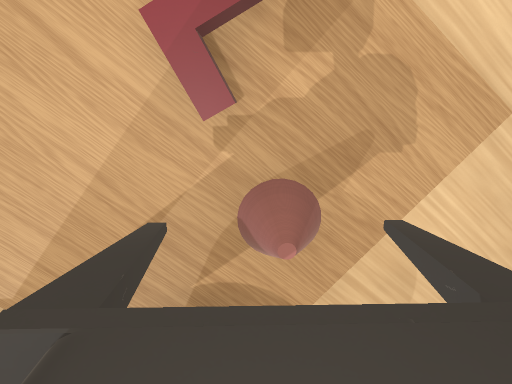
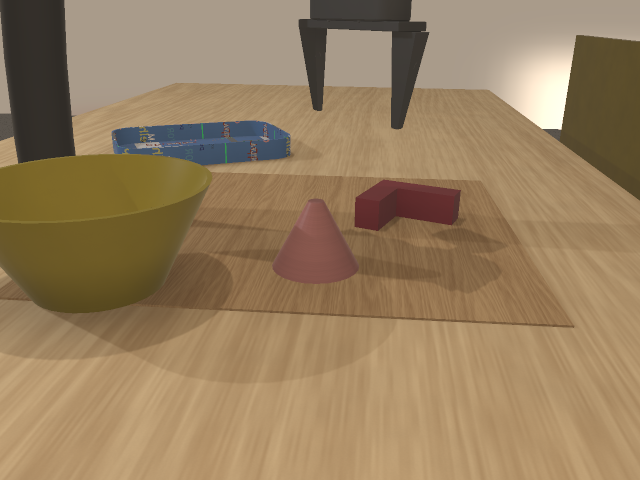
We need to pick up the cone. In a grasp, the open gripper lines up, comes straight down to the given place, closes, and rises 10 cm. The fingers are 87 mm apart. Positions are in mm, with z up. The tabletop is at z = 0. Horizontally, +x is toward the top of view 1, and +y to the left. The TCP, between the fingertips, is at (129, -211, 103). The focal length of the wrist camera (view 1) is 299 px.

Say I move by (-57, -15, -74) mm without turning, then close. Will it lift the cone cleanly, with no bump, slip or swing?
No

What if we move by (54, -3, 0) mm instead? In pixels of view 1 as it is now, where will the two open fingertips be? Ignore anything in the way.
(162, 80) and (414, 80)
